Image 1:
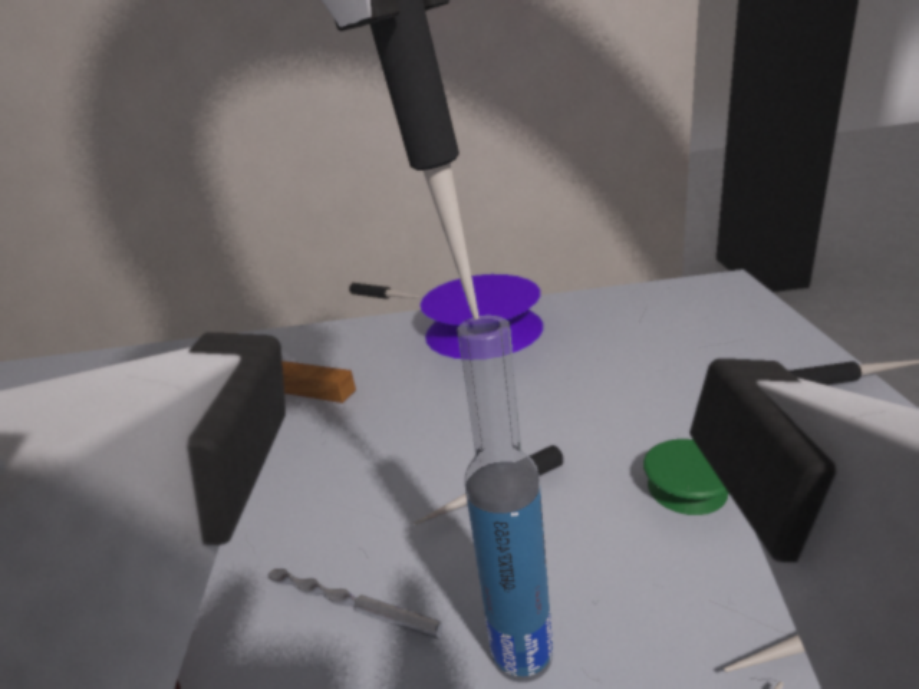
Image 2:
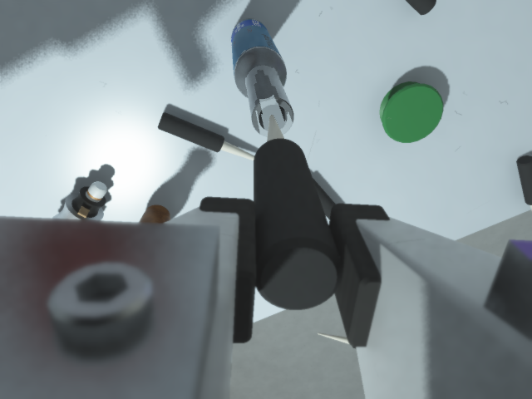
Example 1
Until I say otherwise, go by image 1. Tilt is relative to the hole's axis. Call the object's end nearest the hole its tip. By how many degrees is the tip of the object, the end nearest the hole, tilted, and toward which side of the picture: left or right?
7° to the right

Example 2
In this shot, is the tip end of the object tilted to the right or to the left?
It's tilted to the right.

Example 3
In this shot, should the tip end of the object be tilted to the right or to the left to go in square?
It should be tilted to the left.

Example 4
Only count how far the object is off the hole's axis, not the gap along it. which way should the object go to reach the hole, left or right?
right

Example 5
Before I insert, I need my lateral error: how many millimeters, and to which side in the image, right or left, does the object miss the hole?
2 mm, left
